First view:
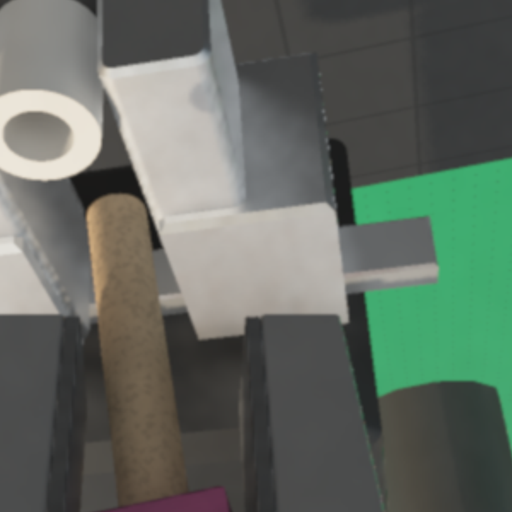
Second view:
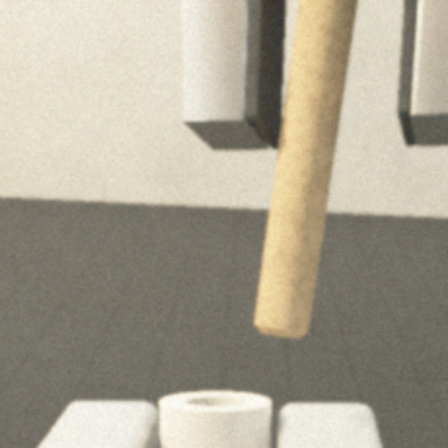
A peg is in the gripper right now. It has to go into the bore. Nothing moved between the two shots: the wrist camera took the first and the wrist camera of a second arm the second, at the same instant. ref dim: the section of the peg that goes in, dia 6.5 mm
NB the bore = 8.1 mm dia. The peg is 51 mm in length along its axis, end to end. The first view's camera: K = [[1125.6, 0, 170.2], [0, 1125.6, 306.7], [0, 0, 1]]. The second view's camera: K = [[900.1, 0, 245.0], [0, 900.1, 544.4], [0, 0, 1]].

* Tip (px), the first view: (115,209)
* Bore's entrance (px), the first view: (38,136)
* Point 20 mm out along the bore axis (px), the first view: (24,276)
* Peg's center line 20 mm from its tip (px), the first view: (134,353)
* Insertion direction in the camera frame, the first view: [0.00, -0.81, 0.59]
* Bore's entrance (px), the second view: (215,401)
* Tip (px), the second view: (280,334)
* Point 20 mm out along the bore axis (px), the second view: (213,237)
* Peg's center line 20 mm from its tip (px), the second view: (305,157)
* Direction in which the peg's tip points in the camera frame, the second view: [-0.13, 0.94, 0.30]
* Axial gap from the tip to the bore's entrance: 8.8 mm
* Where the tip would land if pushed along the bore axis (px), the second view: (279,407)
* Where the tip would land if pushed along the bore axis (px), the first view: (118,151)
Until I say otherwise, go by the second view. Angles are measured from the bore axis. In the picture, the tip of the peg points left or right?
left
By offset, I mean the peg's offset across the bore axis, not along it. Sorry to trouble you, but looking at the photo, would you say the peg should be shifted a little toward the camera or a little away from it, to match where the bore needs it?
away
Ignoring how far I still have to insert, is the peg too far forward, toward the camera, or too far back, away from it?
It's too far forward.
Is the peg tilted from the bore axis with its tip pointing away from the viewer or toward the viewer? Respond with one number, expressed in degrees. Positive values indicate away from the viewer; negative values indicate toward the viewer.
-1
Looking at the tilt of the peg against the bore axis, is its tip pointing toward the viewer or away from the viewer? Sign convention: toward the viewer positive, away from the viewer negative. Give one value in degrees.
1
